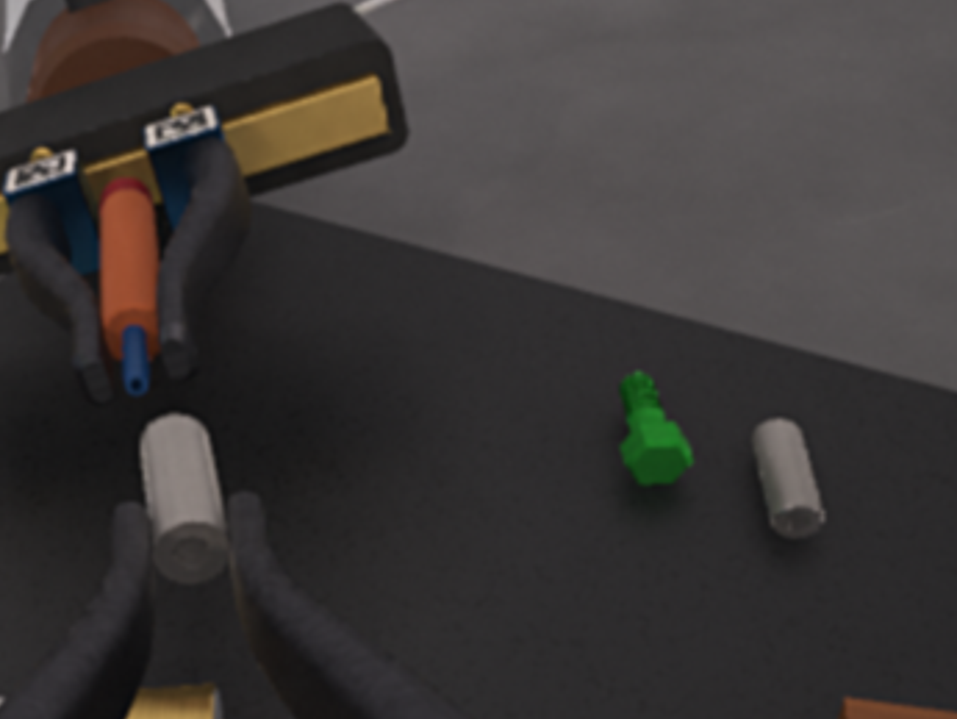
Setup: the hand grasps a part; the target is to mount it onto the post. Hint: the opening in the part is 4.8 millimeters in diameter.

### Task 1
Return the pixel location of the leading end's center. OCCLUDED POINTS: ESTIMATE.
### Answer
(174, 443)
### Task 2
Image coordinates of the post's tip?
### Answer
(136, 385)
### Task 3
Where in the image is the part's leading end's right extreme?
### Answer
(207, 440)
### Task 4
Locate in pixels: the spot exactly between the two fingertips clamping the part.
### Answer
(188, 528)
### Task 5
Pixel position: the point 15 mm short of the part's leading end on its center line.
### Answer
(183, 501)
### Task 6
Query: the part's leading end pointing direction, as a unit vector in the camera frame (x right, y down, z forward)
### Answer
[-0.09, -0.52, 0.85]
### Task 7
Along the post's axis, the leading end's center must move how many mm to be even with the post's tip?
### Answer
23 mm
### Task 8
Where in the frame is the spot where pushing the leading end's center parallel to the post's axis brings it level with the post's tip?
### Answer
(167, 375)
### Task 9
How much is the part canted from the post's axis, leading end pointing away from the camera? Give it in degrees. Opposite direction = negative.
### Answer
-3
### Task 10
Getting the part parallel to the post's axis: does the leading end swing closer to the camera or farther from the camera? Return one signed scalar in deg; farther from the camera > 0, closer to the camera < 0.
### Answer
+3
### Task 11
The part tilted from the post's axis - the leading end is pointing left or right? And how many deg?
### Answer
2 degrees left
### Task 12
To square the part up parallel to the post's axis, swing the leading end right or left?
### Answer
Right
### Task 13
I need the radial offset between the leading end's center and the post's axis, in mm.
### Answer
5
